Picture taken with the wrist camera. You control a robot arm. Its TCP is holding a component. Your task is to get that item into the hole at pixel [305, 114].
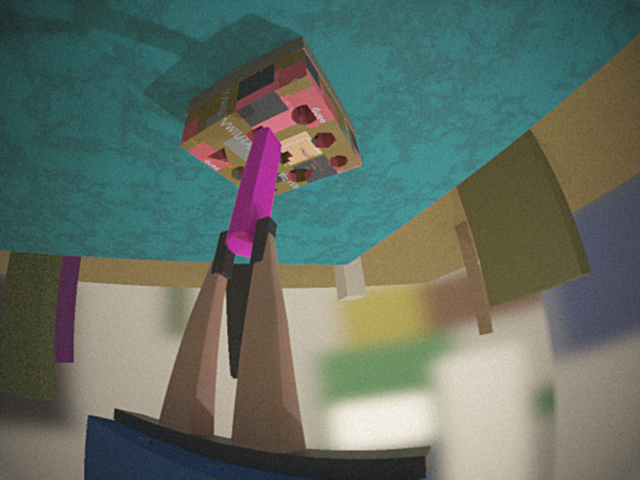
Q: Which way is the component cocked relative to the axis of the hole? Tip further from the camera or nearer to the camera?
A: further
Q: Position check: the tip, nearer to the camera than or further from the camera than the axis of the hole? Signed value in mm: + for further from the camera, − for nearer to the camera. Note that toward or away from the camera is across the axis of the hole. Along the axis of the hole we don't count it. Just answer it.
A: -1
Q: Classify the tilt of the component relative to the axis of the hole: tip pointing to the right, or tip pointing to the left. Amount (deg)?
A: right, 7 degrees
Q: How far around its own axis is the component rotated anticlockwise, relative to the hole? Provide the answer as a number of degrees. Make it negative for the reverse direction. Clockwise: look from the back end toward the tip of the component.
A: 0
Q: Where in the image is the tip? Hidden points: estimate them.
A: [268, 138]
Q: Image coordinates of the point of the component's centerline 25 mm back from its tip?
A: [262, 163]
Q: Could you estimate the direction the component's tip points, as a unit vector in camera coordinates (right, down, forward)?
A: [0.00, -0.82, 0.58]
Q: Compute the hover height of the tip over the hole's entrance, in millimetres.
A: 21 mm
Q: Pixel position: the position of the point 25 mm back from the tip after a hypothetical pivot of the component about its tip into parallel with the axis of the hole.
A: [269, 170]
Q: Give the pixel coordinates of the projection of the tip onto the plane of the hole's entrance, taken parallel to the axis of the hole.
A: [268, 116]
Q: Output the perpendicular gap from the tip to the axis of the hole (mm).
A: 24 mm
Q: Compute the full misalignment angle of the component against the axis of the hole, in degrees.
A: 15 degrees
